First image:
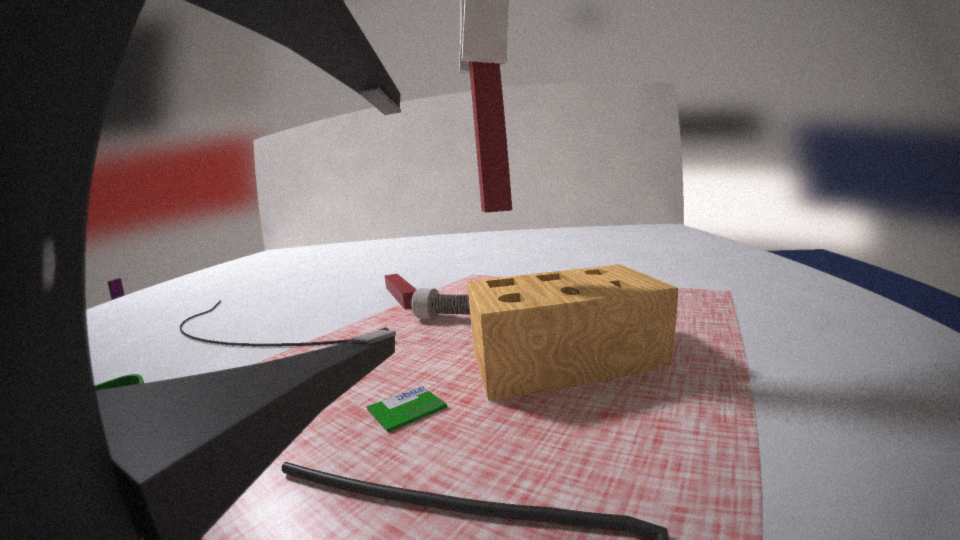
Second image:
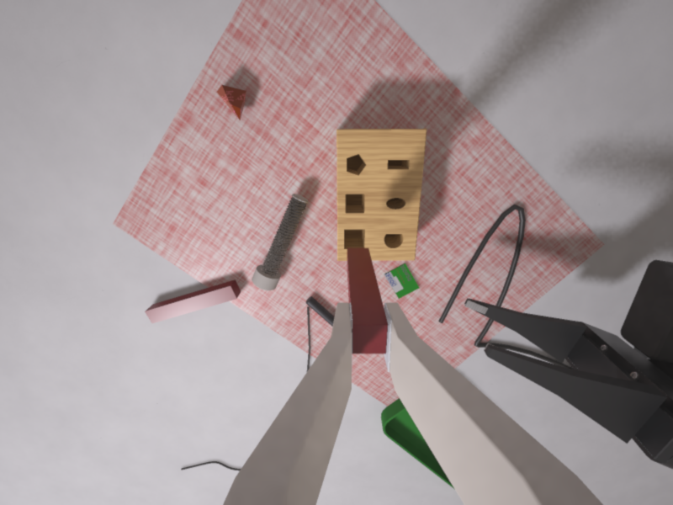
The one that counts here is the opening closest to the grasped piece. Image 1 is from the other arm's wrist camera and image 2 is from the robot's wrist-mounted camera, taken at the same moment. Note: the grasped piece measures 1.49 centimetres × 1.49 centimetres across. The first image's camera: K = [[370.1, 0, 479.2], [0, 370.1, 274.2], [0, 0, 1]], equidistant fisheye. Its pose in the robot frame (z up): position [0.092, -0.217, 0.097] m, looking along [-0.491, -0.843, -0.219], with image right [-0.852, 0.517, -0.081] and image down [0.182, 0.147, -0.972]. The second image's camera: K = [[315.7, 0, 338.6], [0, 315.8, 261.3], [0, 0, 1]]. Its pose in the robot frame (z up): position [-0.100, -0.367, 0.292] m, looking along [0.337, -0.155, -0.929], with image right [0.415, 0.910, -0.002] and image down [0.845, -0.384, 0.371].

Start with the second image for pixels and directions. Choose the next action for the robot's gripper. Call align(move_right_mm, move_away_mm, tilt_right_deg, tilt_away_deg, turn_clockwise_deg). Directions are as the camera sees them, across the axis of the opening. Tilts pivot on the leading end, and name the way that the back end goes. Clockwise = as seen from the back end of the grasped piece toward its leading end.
align(-0.4, -0.4, 0, 0, 0)
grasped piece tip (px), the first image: (496,211)
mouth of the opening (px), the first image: (502,282)
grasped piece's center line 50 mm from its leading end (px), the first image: (489,122)
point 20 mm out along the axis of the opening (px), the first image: (499,248)
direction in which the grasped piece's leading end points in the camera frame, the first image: [0.08, 0.97, 0.22]
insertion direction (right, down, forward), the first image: [0.08, 0.97, 0.22]
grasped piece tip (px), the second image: (357,257)
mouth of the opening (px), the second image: (354,239)
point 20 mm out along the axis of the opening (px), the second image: (355,247)
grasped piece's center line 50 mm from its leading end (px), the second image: (362,290)
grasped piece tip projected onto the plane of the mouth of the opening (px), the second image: (354,239)
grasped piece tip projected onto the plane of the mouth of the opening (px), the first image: (501,282)
